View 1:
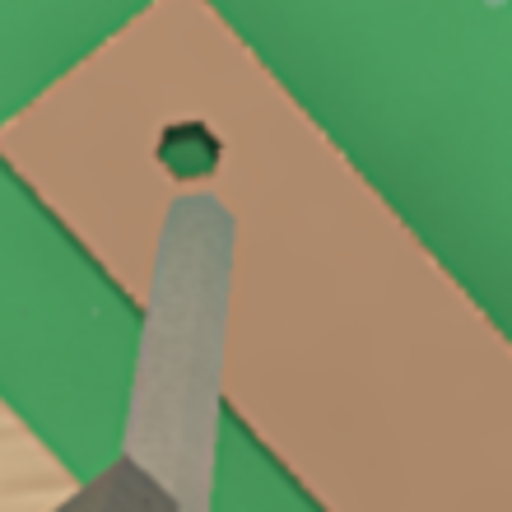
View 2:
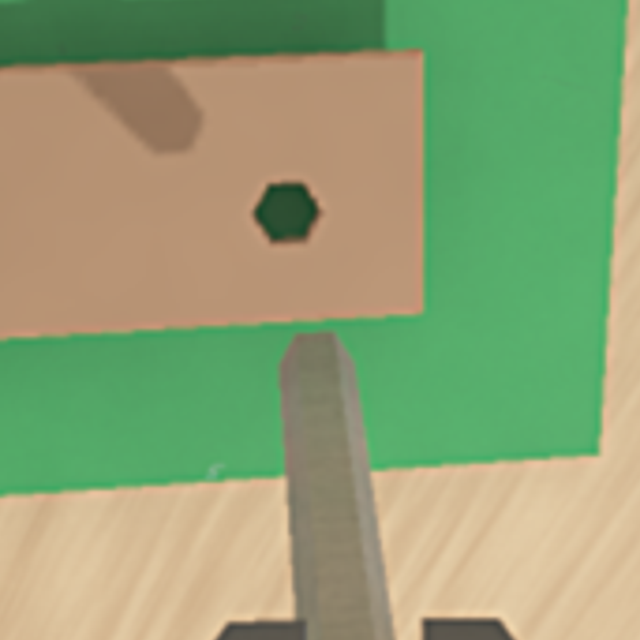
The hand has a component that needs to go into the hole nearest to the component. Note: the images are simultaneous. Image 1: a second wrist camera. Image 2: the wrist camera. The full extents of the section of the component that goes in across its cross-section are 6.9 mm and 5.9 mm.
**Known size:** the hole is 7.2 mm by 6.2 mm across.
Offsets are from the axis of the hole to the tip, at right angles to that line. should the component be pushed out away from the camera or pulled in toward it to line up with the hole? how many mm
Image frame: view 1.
pushed out away from the camera, 3.9 mm
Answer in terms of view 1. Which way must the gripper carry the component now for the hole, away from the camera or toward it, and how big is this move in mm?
Away from the camera, 3.9 mm.
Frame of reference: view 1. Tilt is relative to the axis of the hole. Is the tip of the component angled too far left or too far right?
Too far left
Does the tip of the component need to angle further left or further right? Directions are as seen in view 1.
Further right
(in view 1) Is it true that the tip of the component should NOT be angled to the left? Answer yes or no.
yes
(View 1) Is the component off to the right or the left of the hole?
It's off to the right.
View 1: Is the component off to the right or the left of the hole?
It's off to the right.
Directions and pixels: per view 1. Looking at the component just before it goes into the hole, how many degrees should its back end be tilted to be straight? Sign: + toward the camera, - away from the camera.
+2°
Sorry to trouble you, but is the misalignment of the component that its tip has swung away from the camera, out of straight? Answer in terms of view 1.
No
